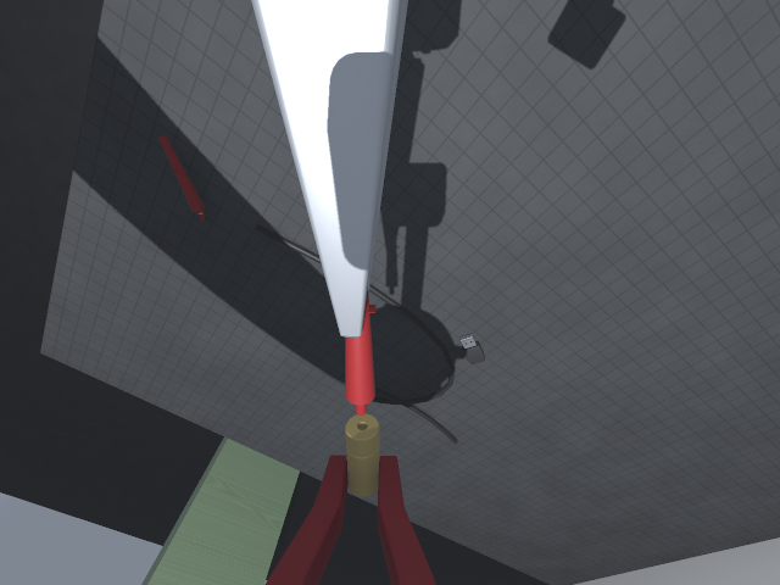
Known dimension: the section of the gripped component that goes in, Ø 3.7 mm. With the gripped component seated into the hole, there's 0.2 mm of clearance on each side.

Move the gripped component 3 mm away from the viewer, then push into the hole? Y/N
Yes. It's already straight, so go ahead.
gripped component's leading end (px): x=361, y=412
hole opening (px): x=362, y=425
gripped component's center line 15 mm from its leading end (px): x=360, y=376
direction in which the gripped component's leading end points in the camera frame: [-0.01, 0.92, 0.38]
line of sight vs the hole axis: 43°
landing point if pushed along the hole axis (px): x=362, y=433
